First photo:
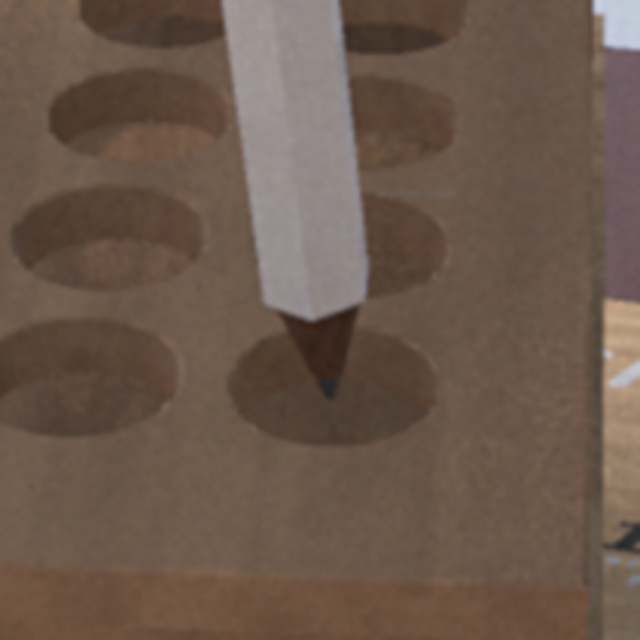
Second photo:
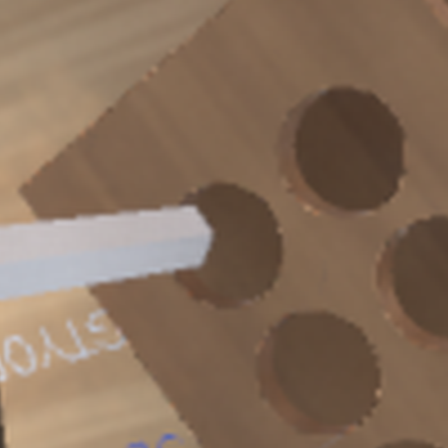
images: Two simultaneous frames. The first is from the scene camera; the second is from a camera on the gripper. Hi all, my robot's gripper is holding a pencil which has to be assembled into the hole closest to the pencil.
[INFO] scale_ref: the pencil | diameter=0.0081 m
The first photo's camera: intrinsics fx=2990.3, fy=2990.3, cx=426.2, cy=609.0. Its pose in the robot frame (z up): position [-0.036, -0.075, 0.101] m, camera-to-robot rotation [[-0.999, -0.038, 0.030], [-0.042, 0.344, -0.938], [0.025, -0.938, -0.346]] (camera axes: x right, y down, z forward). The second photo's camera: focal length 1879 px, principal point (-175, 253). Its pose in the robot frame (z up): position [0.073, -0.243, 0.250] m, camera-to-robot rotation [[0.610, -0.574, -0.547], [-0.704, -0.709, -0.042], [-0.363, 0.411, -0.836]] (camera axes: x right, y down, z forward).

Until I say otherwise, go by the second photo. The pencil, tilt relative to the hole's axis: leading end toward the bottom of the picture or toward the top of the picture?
Down

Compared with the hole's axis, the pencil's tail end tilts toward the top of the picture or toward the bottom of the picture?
Up

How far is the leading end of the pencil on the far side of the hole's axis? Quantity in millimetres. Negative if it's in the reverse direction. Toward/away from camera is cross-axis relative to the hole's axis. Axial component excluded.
0.5

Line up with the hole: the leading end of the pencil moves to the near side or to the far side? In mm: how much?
Near side, 0.5 mm

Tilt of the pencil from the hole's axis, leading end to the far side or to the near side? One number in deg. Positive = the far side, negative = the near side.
4

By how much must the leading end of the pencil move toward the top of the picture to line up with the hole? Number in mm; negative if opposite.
-1.9

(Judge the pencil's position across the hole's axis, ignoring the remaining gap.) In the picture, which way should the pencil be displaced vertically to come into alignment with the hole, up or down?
Down
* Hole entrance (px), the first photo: (334, 383)
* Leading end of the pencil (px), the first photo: (330, 396)
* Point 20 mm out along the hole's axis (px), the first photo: (331, 145)
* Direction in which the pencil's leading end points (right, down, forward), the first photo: [0.08, 0.74, 0.67]
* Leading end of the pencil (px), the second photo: (213, 232)
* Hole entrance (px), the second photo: (222, 246)
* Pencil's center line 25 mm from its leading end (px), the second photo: (128, 244)
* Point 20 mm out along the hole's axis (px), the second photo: (151, 272)
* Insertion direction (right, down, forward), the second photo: [0.57, -0.15, 0.80]
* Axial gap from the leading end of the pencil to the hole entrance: 0.2 mm
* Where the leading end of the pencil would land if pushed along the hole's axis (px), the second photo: (214, 232)
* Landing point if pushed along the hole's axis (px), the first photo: (330, 398)
